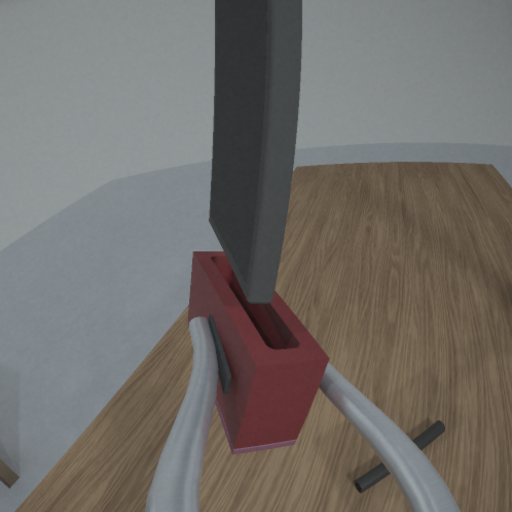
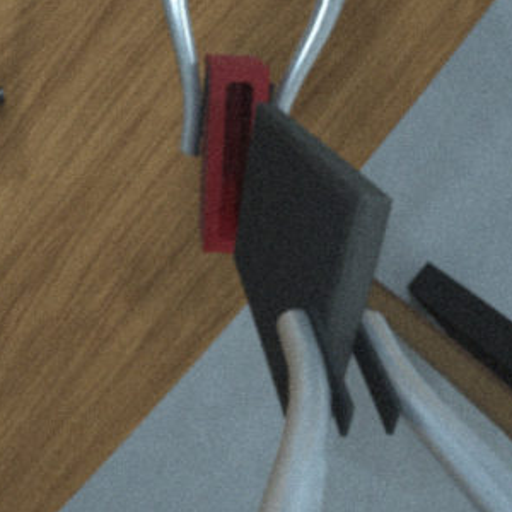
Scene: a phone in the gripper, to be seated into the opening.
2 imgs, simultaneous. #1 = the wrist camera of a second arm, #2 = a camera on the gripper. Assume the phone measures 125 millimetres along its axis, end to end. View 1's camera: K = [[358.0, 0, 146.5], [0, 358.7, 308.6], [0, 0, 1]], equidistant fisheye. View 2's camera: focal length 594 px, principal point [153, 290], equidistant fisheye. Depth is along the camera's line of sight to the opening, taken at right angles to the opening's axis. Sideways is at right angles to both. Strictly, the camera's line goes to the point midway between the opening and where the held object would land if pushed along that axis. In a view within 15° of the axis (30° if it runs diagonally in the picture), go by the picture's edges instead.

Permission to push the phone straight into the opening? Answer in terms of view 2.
Not yet. Swing the phone's tail end 3° to the left and 2° further from the camera, pivoting on its leading end. Twist it 5° anticlockwise, as seen from its tail end. Move the phone 0.40 cm to the left and 0.58 cm nearer to the camera. Then guide it straight in.
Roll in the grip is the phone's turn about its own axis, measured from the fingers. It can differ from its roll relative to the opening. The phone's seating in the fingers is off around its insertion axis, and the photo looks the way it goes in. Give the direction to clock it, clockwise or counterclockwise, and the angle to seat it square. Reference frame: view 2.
counterclockwise, 5°
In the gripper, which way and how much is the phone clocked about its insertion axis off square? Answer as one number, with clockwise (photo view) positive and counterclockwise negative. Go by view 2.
5°
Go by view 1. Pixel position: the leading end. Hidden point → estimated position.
[234, 255]
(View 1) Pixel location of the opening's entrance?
[247, 292]
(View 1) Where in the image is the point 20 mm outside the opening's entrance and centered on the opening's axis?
[254, 242]
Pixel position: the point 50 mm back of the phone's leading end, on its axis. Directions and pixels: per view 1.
[244, 117]
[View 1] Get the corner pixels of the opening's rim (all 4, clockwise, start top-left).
[209, 256], [232, 256], [302, 347], [269, 350]
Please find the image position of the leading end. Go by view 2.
[253, 183]
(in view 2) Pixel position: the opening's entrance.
[235, 164]
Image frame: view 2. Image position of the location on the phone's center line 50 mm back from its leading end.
[277, 225]
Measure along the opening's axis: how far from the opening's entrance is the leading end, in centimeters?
1.36 cm
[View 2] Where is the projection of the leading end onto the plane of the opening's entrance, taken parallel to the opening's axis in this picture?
[248, 173]
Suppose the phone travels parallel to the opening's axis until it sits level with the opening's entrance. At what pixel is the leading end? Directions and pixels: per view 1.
[229, 288]
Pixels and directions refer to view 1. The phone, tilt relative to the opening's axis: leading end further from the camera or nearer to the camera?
further
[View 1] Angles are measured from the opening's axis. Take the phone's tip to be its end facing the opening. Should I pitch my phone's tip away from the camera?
No.
